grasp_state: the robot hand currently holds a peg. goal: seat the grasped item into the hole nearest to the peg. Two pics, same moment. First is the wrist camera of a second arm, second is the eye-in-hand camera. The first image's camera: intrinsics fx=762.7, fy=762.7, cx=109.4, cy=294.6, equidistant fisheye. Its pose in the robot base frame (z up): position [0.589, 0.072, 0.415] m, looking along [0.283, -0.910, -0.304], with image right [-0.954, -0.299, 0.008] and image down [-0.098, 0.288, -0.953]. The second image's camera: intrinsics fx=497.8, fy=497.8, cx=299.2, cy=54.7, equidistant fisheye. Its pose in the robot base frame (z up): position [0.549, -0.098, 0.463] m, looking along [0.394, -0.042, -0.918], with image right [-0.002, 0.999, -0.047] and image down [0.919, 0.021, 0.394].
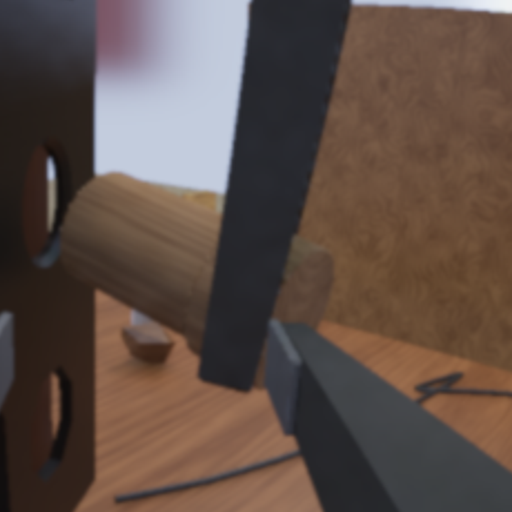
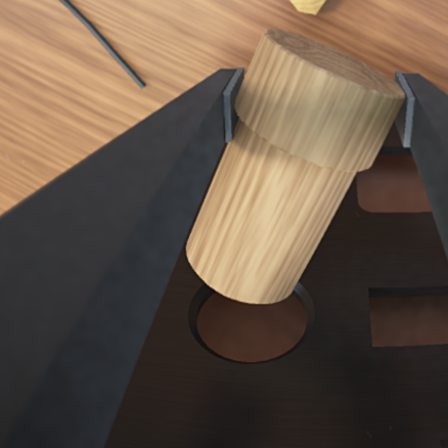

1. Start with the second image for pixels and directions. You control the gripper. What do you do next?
Swing the peg's tail end 25 degrees to the left and 8 degrees nearer to the camera, pivoting on its tip. Shift the peg 2.1 mm to the right and 6.2 mm nearer to the camera. Then guide it straight in.

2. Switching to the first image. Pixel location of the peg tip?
(95, 223)

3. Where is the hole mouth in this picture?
(49, 202)

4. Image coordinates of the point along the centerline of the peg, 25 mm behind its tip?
(168, 258)

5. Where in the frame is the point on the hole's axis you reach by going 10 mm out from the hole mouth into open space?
(84, 204)

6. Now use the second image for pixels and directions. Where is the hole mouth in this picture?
(251, 312)

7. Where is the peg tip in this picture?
(238, 268)

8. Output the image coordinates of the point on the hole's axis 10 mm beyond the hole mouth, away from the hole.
(248, 290)

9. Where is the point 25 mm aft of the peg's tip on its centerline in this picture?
(273, 195)

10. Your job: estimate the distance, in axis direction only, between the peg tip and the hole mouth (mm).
12.2

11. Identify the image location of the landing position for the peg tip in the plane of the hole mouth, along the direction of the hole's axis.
(241, 296)

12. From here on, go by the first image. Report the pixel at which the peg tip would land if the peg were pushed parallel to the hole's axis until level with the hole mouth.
(53, 220)
